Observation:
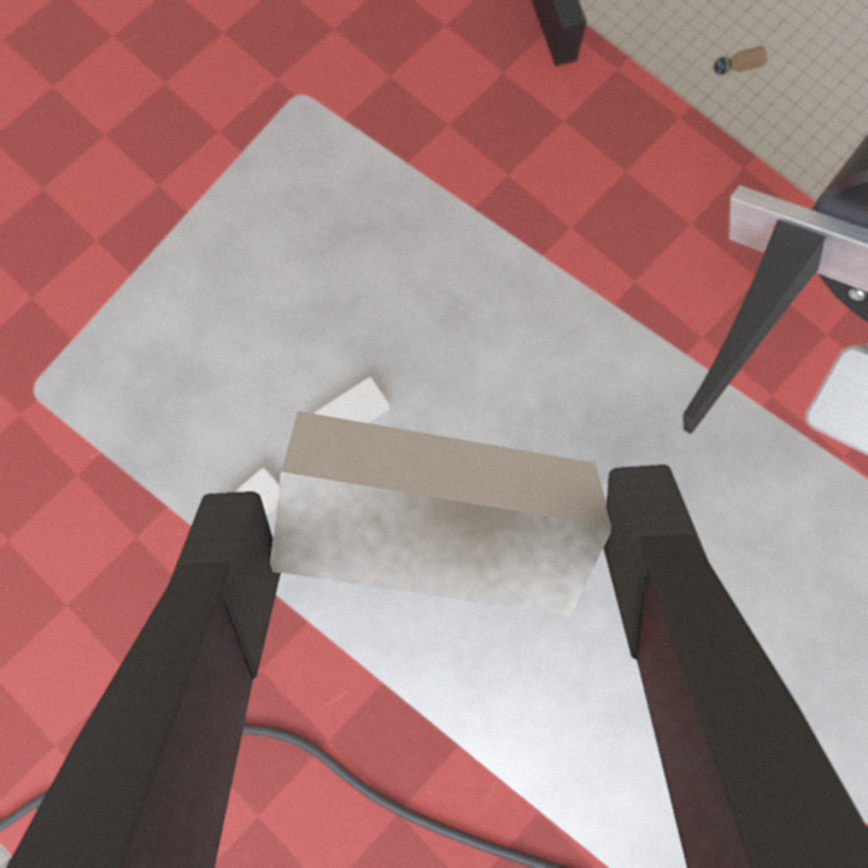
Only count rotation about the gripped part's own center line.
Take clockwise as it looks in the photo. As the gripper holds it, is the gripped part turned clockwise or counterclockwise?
Clockwise
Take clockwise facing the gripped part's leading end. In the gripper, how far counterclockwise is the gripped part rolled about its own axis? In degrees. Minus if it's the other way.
17
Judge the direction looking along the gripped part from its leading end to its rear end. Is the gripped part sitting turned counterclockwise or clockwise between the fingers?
Counterclockwise
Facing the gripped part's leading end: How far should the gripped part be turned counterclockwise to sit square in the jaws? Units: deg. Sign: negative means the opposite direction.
-17
